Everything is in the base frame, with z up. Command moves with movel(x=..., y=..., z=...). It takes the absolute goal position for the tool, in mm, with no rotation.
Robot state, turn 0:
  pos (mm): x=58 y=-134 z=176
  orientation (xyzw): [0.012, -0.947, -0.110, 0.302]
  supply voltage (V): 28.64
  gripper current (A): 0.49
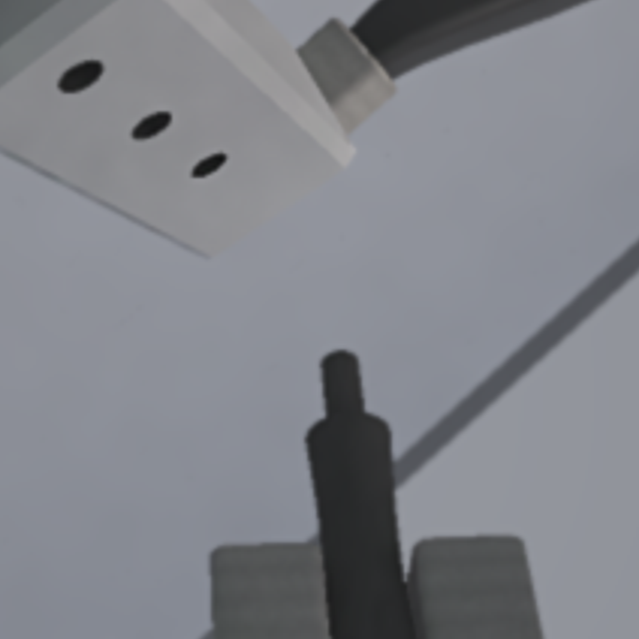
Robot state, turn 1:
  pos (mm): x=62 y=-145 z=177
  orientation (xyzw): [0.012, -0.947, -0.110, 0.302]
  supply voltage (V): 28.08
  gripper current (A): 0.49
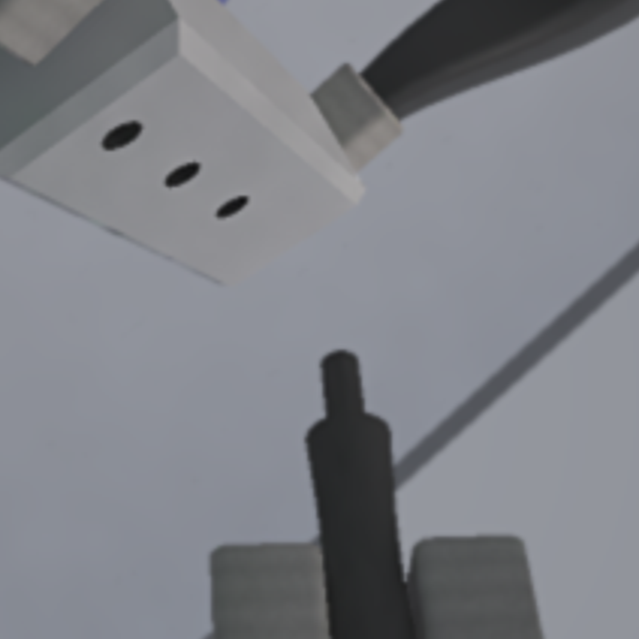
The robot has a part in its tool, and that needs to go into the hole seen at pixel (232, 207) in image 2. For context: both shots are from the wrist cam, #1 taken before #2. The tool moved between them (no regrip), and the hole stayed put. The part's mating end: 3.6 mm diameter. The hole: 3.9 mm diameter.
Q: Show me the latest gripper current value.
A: 0.49 A
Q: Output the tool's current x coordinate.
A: 62 mm
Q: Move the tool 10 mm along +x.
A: movel(x=72, y=-145, z=177)
